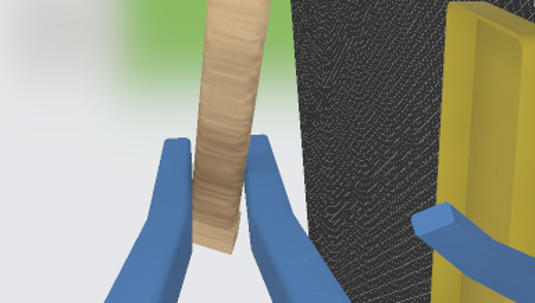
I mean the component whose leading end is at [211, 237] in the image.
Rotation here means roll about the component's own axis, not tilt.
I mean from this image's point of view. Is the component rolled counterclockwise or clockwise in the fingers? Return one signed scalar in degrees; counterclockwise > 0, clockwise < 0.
-18.2
